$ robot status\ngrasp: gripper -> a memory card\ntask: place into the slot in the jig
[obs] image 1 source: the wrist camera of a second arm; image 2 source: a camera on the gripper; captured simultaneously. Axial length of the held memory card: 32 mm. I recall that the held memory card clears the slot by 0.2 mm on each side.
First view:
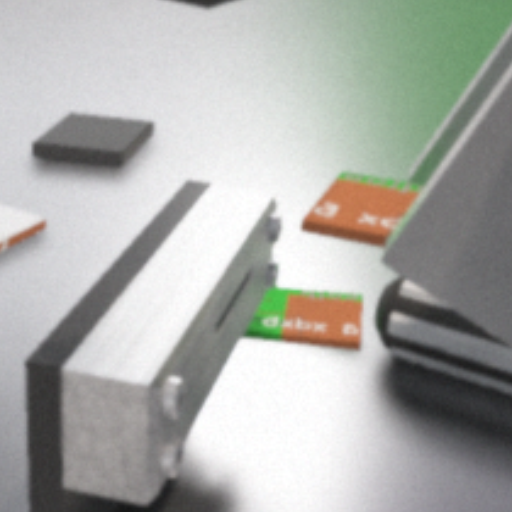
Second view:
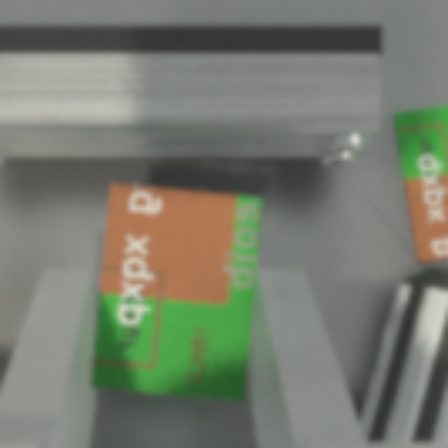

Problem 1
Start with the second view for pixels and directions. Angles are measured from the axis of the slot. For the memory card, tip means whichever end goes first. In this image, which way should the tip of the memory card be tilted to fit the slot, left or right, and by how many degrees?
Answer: Left, 5 degrees
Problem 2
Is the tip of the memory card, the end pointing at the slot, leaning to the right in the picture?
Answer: Yes
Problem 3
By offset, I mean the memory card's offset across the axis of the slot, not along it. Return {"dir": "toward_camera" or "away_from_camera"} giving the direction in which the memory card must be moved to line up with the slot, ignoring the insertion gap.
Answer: {"dir": "away_from_camera"}
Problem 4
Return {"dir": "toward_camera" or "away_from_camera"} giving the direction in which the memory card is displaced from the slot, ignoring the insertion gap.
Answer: {"dir": "toward_camera"}
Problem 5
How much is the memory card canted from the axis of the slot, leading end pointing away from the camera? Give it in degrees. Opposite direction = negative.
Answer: 0
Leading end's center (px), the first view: (321, 199)
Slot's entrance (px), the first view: (235, 301)
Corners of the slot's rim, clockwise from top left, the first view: (252, 266), (252, 279), (216, 340), (216, 326)
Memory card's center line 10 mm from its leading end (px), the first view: (382, 210)
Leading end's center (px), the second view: (186, 192)
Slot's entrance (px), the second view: (190, 142)
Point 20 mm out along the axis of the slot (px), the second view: (191, 252)
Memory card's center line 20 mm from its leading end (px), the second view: (174, 317)
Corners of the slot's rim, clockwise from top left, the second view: (122, 141), (259, 141), (258, 144), (123, 144)
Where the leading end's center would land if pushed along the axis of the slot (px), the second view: (186, 108)
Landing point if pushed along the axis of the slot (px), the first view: (239, 188)
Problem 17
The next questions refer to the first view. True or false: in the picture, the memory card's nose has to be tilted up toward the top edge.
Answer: False
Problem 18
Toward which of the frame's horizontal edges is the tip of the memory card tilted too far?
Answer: Toward the top edge
